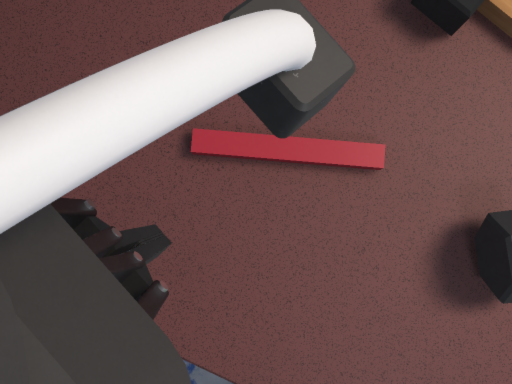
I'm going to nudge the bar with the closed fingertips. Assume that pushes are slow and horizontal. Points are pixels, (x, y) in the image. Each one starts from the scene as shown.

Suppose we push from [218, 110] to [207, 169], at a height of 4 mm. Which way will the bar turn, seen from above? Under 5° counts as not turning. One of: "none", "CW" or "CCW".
CCW

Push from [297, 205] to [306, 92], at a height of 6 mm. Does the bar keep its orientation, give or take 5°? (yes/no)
no

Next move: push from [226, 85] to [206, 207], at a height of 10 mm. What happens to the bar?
It slides, and turns counterclockwise by about 40° (seen from above).
